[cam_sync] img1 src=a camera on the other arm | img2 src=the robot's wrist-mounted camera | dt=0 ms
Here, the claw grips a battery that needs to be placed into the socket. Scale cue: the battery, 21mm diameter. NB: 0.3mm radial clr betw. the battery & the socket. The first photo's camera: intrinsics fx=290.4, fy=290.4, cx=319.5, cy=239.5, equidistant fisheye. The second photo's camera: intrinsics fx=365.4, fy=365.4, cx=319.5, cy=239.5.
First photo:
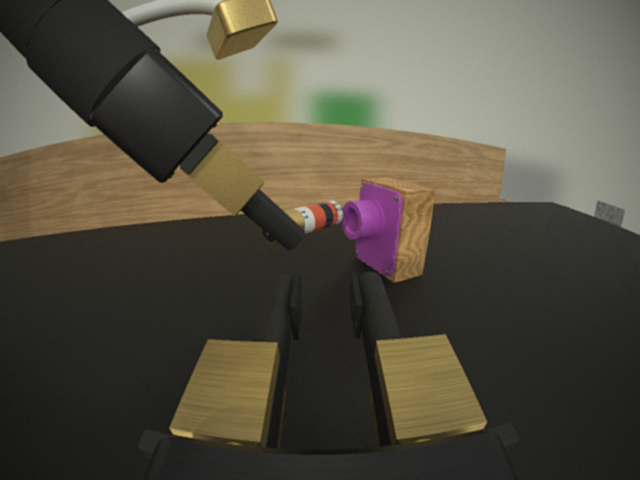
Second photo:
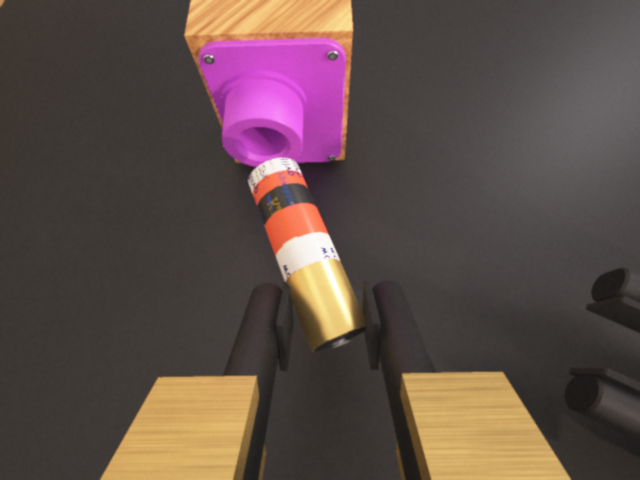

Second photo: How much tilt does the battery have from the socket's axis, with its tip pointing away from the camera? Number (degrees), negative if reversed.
+4
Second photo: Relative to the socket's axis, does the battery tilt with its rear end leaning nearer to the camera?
yes
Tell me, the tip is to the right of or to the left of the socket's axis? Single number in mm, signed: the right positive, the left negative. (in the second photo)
+5
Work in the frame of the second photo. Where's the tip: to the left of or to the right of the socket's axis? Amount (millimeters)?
5 mm right
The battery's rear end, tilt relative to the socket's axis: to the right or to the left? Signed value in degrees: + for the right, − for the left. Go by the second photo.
+20
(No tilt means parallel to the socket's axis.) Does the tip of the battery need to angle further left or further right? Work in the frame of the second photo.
Further right
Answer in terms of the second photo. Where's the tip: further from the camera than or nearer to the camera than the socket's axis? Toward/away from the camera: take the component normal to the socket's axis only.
nearer
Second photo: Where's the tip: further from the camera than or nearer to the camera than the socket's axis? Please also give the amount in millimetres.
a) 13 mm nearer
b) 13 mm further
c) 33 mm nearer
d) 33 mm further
a
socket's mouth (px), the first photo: [350, 220]
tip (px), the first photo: [333, 212]
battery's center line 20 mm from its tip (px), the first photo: [317, 216]
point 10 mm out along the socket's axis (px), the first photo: [341, 221]
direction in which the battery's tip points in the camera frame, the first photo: [0.68, -0.23, 0.70]
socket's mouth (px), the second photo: [262, 145]
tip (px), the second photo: [273, 174]
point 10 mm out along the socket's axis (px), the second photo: [261, 163]
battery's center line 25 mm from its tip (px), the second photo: [294, 226]
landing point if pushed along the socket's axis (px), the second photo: [275, 127]
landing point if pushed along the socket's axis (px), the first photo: [356, 210]
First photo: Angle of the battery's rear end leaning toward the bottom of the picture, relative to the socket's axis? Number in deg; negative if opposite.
+6
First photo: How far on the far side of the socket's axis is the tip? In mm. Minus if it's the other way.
-11
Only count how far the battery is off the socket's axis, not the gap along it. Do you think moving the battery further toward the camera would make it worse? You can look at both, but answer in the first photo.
Yes
